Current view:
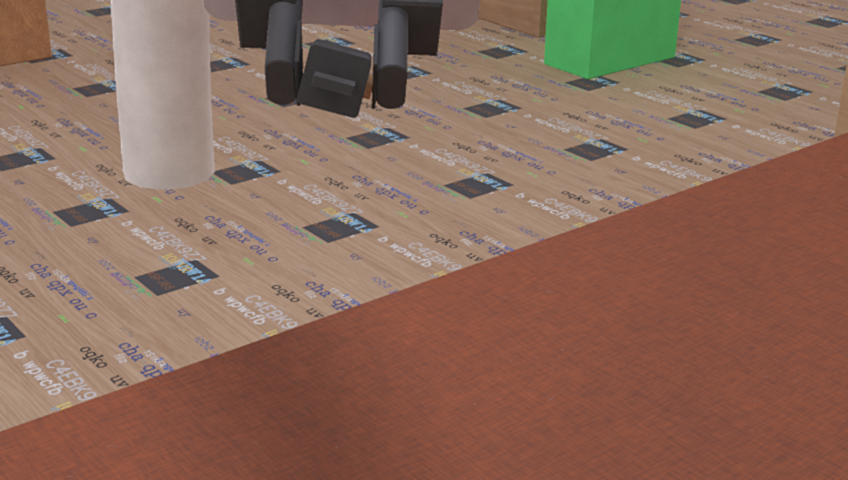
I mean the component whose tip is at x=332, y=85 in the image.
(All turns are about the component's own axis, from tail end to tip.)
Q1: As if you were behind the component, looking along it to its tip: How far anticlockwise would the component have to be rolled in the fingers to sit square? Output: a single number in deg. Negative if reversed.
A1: -13

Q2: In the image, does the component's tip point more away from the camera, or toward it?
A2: Toward
